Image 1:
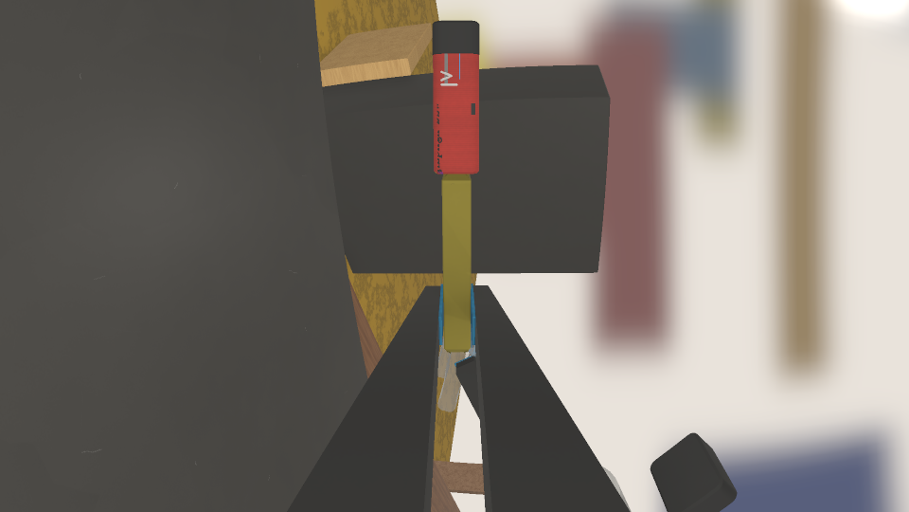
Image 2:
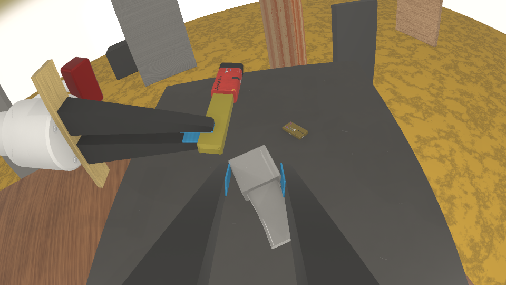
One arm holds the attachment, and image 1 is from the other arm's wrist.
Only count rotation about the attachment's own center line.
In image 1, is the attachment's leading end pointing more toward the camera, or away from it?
Toward
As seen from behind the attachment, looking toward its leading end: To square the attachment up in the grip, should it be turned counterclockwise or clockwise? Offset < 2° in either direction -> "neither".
Clockwise
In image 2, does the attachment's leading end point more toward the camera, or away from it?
Away
